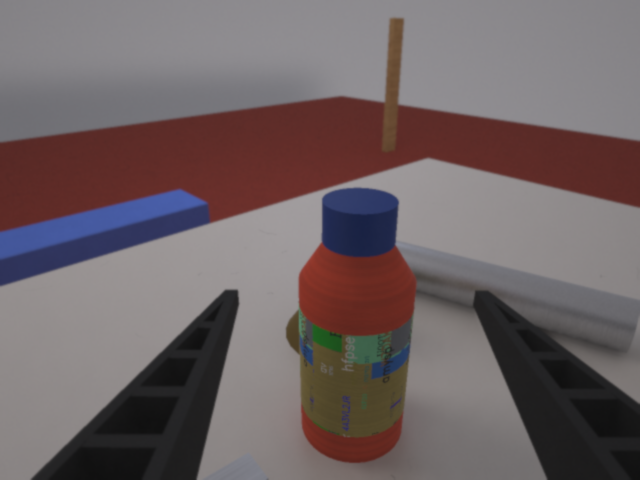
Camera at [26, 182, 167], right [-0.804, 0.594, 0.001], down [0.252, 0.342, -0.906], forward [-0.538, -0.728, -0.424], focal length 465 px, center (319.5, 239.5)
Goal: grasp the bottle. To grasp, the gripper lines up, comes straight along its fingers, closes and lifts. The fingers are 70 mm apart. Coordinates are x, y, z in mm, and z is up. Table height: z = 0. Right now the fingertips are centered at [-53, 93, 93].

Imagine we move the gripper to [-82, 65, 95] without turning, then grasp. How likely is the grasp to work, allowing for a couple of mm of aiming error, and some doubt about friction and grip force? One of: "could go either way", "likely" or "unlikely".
could go either way

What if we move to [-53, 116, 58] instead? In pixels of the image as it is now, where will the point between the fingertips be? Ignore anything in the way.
[402, 431]

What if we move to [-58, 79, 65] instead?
[338, 342]

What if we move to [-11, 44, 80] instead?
[167, 306]
